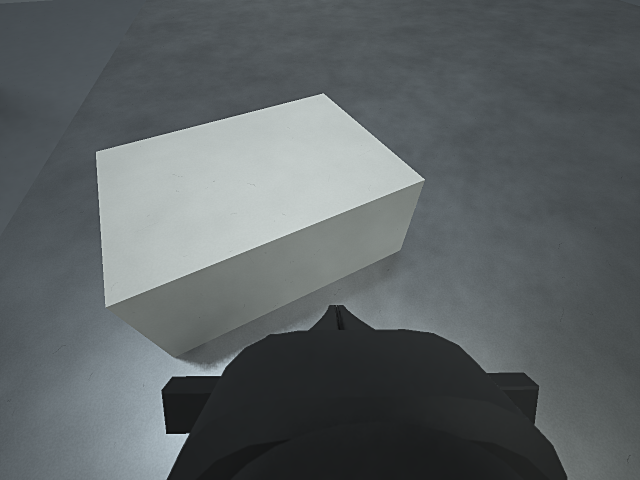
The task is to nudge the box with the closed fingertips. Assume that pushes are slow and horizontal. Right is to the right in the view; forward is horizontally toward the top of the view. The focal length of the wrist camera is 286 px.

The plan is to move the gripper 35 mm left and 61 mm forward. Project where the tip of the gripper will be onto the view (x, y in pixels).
[269, 209]

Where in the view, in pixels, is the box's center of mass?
[260, 204]

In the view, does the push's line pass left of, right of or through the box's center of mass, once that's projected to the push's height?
Through it

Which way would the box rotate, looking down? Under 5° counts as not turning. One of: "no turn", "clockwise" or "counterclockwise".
no turn

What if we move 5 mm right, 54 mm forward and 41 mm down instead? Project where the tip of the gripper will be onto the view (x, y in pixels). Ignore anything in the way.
[338, 259]

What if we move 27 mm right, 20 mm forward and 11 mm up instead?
[396, 257]
